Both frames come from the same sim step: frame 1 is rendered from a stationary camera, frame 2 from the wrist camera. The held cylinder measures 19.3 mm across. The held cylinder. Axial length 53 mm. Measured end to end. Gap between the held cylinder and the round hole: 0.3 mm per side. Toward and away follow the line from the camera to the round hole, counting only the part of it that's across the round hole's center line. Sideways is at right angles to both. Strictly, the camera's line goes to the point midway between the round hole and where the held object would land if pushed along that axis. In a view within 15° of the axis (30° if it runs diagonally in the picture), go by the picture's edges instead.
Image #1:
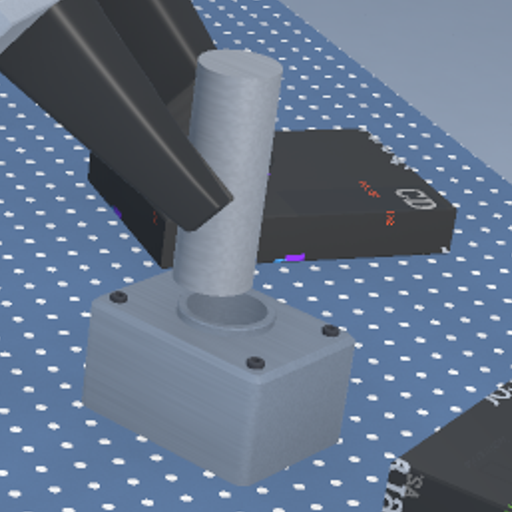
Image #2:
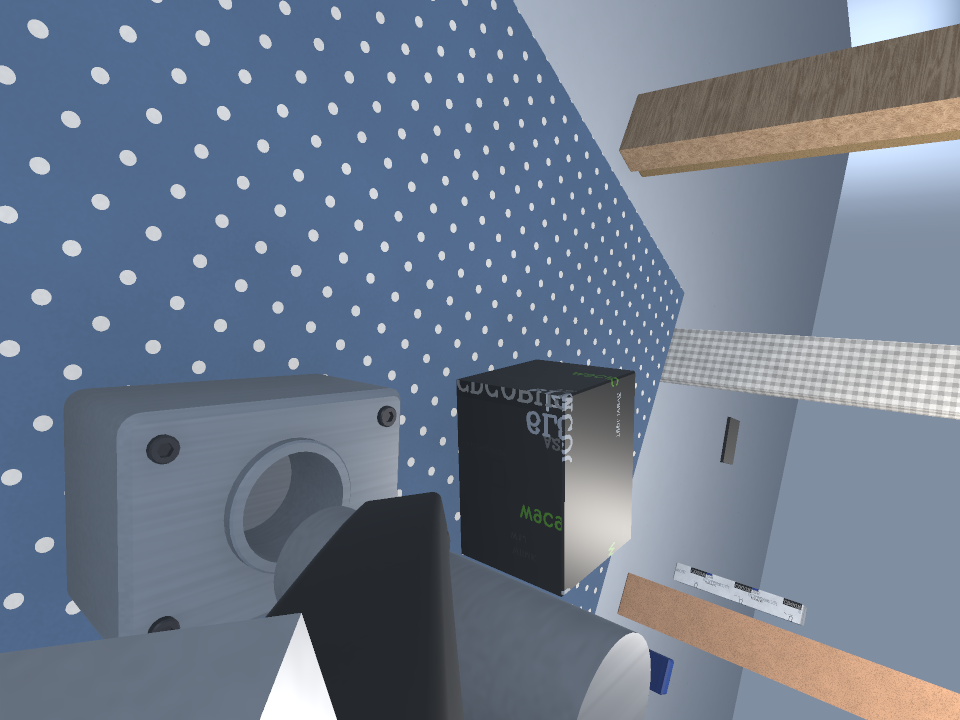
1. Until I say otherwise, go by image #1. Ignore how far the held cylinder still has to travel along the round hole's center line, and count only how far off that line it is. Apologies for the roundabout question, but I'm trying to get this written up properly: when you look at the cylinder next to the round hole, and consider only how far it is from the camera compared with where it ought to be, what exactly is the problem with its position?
It's too close to the camera

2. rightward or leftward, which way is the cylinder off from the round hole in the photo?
leftward
